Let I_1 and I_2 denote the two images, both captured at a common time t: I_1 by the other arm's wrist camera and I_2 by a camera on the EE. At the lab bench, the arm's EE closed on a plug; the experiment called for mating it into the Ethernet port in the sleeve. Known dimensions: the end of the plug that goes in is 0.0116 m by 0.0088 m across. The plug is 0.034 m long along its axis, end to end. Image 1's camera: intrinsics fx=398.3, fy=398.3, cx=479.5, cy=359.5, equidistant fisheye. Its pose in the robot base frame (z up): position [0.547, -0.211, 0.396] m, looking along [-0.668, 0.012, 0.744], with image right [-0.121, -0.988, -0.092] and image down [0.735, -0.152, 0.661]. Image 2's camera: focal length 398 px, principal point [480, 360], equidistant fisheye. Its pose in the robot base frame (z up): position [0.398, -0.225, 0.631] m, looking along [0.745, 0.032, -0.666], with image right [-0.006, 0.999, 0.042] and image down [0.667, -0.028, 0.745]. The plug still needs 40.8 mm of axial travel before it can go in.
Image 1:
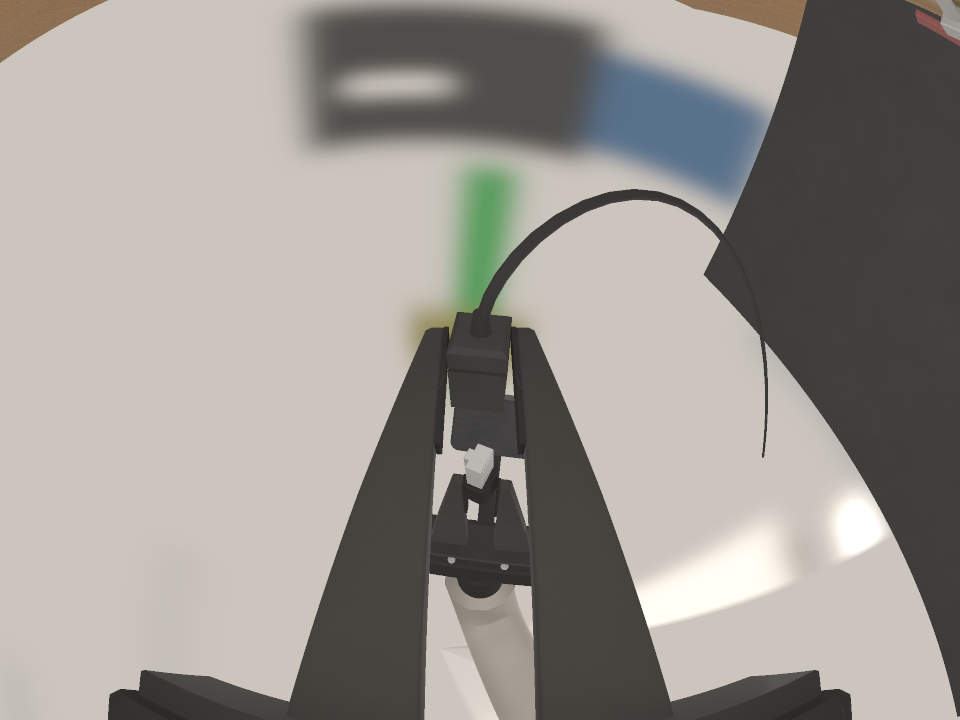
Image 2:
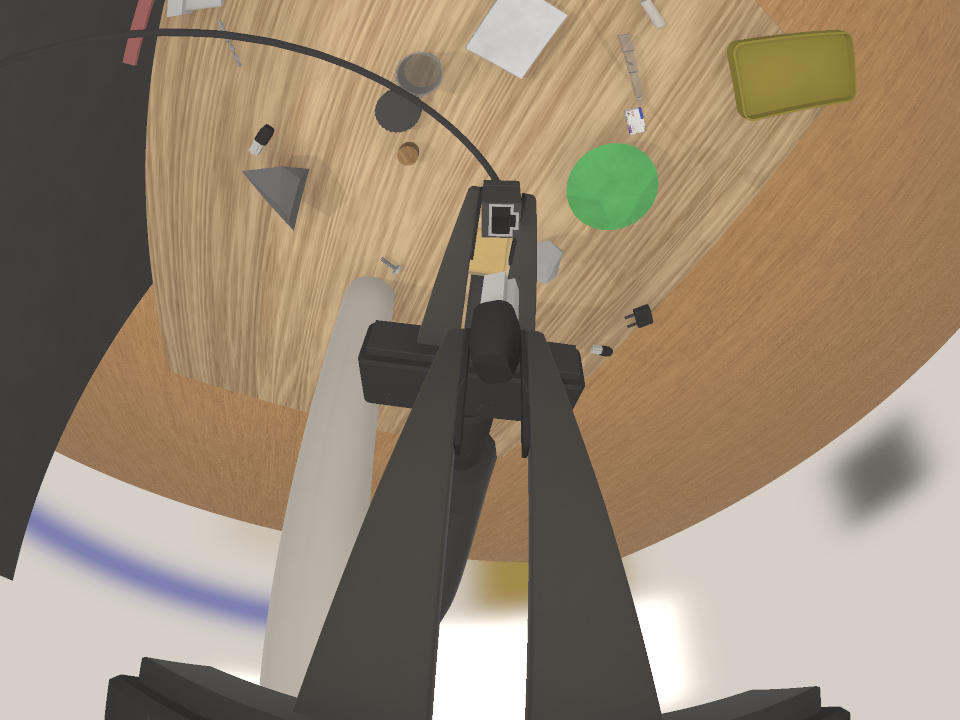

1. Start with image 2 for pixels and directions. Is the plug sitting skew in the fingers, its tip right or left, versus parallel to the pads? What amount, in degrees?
Right, 2 deg

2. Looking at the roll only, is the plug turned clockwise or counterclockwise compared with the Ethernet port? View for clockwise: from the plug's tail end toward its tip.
Counterclockwise

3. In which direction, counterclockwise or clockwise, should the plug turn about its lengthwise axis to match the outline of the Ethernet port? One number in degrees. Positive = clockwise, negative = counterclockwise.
+18

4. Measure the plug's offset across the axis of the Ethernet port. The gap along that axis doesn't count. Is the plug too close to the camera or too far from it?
Too far

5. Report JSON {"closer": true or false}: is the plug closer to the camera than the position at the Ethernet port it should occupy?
{"closer": false}

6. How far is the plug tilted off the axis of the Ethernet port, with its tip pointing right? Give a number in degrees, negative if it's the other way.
+2

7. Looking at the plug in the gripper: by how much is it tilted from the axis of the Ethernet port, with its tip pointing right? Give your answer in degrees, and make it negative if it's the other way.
+2

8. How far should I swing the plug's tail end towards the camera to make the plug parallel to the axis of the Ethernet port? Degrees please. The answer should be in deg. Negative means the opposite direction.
0

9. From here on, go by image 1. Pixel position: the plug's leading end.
[479, 457]

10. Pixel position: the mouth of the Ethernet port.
[480, 388]

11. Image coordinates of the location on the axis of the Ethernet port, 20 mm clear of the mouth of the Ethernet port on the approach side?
[480, 424]

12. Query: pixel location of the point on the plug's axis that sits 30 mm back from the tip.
[481, 489]

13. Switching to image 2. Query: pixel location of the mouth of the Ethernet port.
[500, 220]

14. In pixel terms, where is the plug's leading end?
[500, 287]

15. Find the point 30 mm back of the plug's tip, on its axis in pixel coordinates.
[493, 358]

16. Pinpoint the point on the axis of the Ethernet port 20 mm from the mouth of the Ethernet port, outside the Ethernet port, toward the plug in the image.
[500, 247]

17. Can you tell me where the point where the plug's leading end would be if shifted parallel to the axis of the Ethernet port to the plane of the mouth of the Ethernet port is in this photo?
[501, 224]

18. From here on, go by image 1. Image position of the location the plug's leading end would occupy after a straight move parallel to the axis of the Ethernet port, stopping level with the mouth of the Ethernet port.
[479, 392]
